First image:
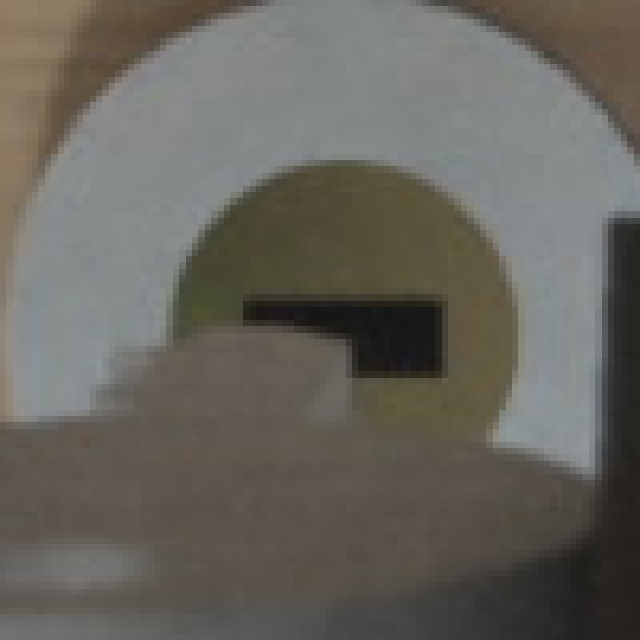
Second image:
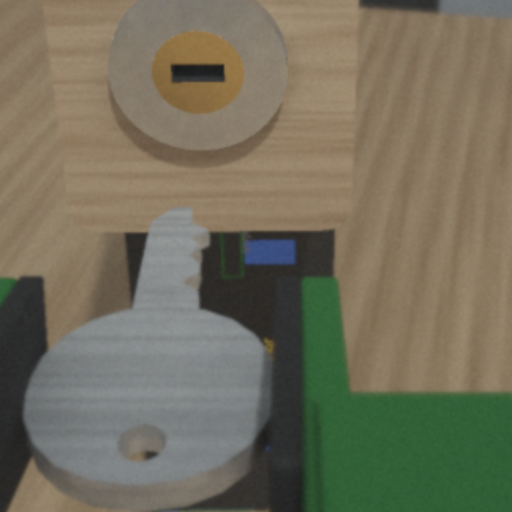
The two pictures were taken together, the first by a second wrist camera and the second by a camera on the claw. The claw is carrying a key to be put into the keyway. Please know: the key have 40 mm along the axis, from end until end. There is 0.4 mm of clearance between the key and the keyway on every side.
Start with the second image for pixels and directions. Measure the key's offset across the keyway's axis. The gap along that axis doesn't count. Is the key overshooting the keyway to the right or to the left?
right

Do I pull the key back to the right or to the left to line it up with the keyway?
left

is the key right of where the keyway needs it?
yes

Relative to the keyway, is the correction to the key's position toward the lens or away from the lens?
Toward the lens

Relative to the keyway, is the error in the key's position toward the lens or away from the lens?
Away from the lens
